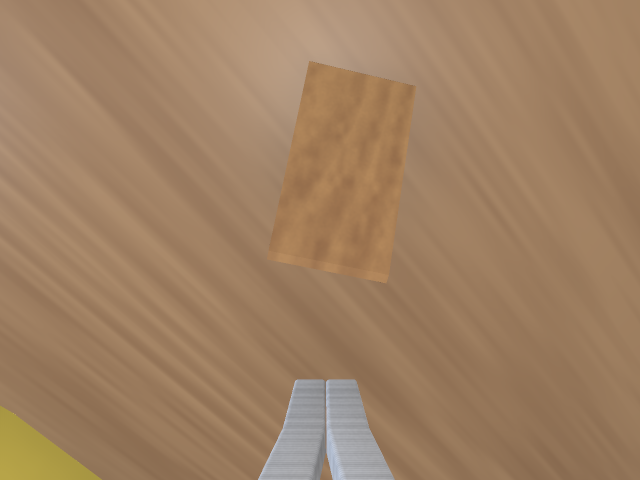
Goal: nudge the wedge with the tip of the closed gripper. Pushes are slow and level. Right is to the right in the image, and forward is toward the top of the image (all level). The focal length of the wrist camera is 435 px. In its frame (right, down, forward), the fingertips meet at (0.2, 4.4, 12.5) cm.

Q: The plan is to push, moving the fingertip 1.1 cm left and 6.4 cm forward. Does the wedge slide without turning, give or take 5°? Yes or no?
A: No

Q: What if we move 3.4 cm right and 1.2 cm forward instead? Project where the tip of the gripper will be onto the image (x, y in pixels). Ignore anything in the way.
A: (450, 358)
